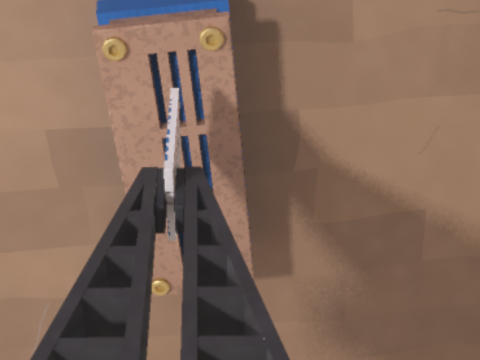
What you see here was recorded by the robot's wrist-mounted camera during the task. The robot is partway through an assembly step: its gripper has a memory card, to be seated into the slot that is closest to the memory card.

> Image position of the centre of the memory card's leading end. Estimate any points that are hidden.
[176, 124]
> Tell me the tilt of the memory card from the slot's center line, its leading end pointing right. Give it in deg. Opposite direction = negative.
+1
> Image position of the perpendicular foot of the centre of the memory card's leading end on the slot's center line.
[176, 118]
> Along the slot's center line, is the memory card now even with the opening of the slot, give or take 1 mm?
No
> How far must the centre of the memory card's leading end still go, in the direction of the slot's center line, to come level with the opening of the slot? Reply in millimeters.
17.0 mm
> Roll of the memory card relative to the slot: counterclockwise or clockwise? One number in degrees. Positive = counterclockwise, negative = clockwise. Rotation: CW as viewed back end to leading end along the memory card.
-6
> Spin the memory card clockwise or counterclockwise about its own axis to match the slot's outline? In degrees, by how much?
6° counterclockwise
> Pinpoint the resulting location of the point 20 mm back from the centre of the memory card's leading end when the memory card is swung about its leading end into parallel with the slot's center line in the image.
[174, 163]
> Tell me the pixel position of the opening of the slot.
[177, 90]
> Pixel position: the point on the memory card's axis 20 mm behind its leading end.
[172, 173]
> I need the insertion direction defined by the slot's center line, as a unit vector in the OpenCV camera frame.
[-0.02, -0.56, 0.83]
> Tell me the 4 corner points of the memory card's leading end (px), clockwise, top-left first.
[170, 87], [178, 87], [181, 157], [173, 157]
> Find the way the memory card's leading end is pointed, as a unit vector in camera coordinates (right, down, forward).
[0.01, -0.69, 0.73]
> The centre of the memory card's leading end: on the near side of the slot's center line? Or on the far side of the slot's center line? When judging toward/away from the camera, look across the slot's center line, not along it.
Far side
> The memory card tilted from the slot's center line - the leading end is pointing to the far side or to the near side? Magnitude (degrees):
9° to the near side
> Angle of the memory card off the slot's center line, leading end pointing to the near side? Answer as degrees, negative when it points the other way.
+9
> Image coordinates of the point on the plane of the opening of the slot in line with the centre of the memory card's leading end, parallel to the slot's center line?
[177, 95]
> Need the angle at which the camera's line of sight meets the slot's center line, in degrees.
26
